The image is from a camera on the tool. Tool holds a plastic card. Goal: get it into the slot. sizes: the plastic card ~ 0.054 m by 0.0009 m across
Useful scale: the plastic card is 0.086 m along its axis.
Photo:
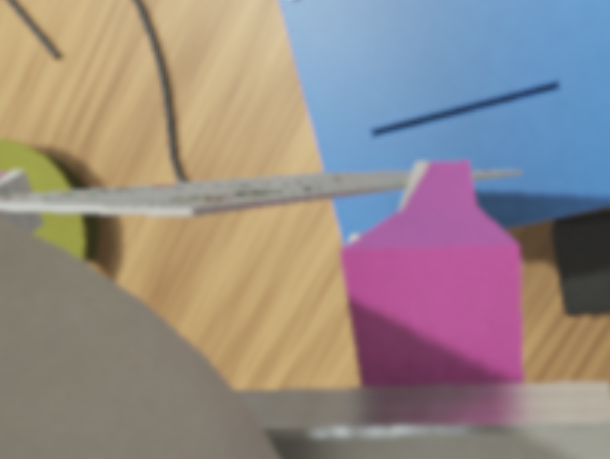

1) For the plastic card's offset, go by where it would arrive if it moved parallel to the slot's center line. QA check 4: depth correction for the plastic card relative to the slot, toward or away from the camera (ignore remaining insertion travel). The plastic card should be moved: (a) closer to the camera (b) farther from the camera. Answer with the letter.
a

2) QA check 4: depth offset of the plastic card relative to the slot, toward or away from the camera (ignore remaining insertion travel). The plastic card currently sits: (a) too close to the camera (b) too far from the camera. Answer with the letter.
b

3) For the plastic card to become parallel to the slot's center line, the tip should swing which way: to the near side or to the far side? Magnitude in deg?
Far side, 14 degrees

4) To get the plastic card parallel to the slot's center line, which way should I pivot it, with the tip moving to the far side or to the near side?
Far side

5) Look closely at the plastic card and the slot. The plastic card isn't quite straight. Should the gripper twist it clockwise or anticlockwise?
anticlockwise

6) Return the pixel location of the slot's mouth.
[462, 110]

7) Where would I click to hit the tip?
[420, 172]

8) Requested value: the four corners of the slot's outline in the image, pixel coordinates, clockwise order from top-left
[375, 130], [554, 83], [555, 88], [376, 134]

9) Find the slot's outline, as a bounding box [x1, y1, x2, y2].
[375, 83, 555, 134]

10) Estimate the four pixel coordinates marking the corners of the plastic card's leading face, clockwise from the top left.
[336, 171], [517, 170], [517, 174], [336, 175]

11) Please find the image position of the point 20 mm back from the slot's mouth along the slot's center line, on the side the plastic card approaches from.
[441, 109]

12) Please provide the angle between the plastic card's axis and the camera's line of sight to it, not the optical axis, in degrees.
33 degrees

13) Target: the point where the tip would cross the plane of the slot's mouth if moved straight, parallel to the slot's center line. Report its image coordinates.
[453, 165]
